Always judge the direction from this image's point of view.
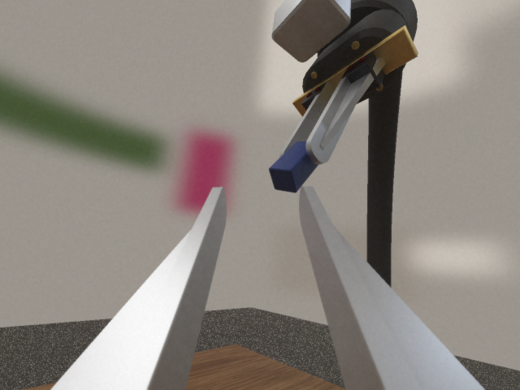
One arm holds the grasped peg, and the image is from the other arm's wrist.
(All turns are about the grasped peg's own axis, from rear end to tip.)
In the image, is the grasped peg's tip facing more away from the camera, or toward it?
Toward
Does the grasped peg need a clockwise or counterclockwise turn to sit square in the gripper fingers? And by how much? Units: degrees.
Counterclockwise, 24 degrees
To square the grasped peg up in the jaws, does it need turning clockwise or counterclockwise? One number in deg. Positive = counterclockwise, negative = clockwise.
+24
